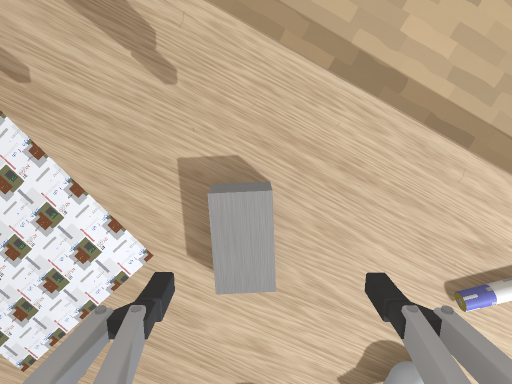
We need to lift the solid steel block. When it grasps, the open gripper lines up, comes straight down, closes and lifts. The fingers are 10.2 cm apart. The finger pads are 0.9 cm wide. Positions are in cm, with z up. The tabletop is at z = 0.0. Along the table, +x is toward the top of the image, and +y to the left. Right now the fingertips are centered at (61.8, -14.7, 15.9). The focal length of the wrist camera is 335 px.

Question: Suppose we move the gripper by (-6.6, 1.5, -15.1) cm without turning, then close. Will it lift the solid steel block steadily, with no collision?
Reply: No

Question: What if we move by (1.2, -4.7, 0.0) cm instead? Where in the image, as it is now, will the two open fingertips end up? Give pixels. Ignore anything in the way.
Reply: (262, 260) and (454, 260)

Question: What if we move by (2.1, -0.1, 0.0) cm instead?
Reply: (174, 245) and (370, 245)

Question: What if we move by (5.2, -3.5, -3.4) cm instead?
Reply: (241, 174) and (411, 175)

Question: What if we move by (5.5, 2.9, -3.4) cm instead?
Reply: (133, 170) and (305, 170)
